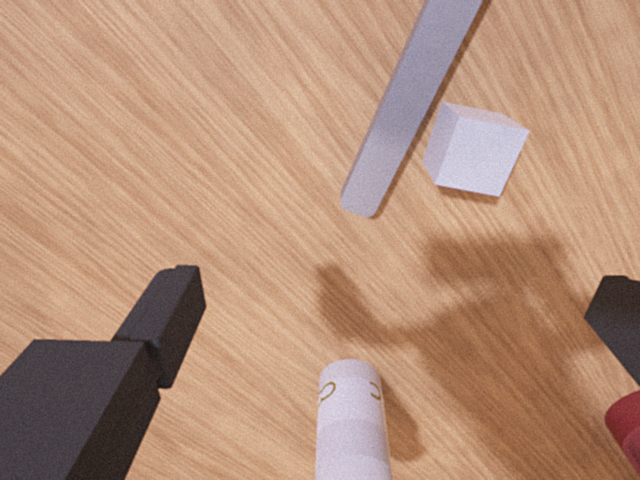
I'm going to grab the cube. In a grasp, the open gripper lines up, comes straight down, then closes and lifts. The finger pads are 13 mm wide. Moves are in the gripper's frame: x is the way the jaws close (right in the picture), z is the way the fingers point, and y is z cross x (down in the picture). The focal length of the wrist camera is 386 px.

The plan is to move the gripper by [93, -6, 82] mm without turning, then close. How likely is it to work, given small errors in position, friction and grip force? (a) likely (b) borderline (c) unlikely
c

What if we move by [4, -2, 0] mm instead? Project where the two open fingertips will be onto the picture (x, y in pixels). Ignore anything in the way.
[215, 280] and [607, 290]

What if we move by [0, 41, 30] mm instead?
[240, 321] and [511, 329]

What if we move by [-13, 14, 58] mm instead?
[219, 229] and [472, 235]

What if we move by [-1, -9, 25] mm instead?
[220, 219] and [555, 226]

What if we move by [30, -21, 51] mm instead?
[315, 160] and [617, 165]
